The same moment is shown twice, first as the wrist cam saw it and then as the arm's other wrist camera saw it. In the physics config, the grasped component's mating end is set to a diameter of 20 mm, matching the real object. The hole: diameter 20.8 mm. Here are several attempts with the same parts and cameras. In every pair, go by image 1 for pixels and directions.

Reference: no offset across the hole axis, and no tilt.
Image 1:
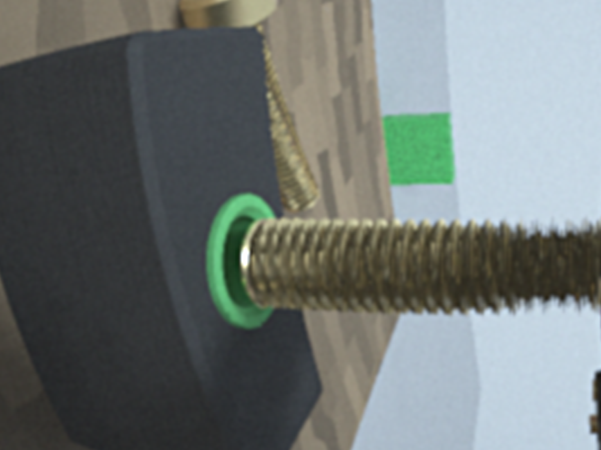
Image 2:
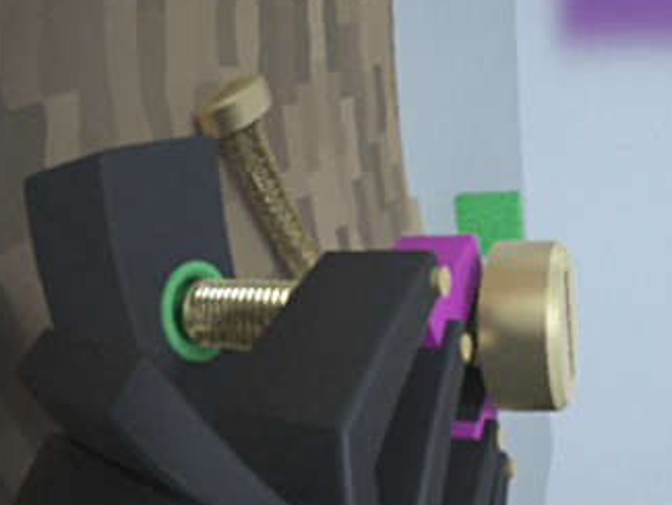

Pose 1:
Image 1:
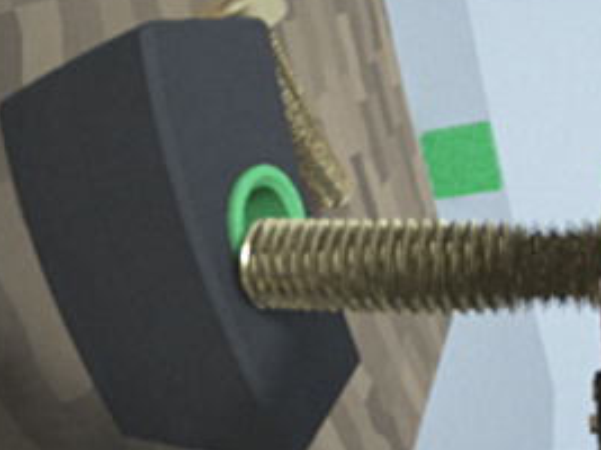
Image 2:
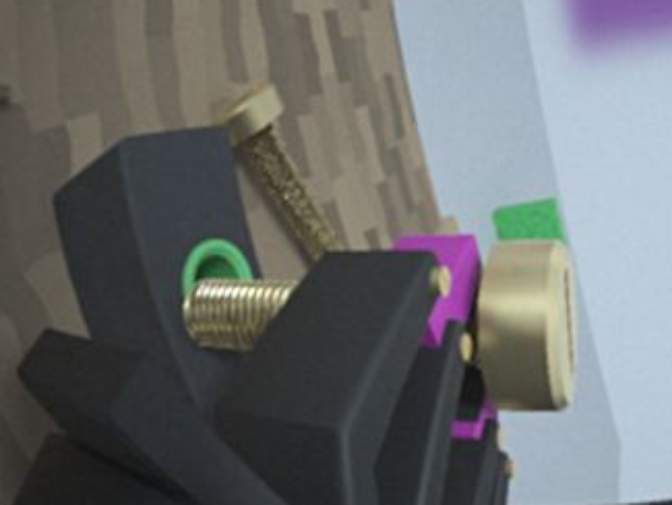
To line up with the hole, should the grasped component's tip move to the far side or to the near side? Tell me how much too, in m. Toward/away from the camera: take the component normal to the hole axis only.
far side, 0.009 m
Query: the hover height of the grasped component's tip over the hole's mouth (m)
0.002 m
